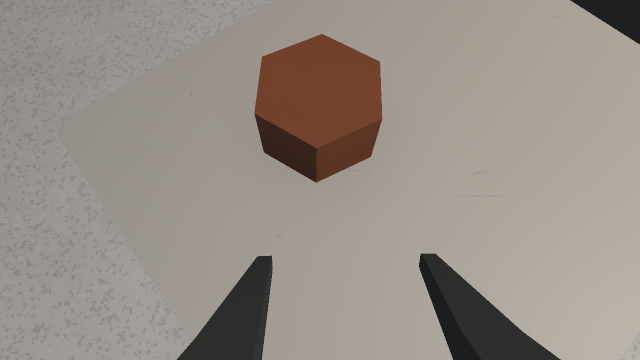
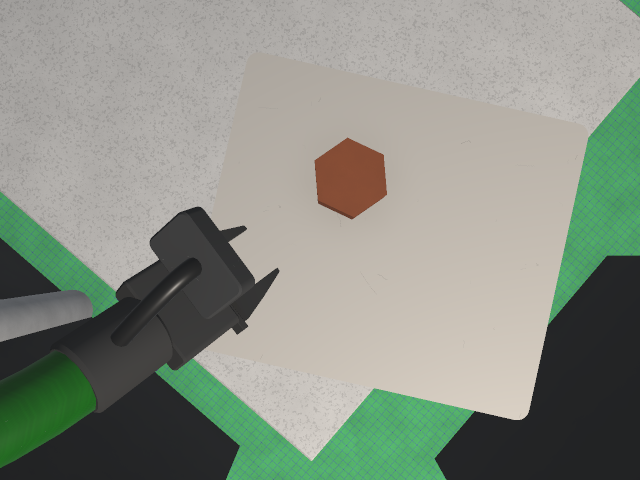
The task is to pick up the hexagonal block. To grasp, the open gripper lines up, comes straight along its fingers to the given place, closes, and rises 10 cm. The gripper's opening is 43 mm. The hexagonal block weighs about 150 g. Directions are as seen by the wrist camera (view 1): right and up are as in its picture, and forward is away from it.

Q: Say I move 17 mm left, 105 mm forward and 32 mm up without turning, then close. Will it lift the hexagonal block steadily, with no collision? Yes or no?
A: No

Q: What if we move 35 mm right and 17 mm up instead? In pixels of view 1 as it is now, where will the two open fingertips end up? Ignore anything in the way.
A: (394, 203) and (540, 201)

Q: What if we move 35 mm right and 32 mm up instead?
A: (391, 150) and (538, 149)

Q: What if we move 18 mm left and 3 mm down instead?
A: (209, 270) and (357, 268)

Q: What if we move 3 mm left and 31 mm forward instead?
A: (275, 243) and (389, 241)

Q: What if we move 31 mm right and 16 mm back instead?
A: (390, 275) and (561, 273)

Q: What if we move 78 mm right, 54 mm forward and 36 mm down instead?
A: (467, 316) and (564, 314)

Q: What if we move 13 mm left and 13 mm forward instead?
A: (236, 253) and (368, 251)

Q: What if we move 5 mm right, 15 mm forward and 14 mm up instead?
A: (294, 208) and (423, 206)
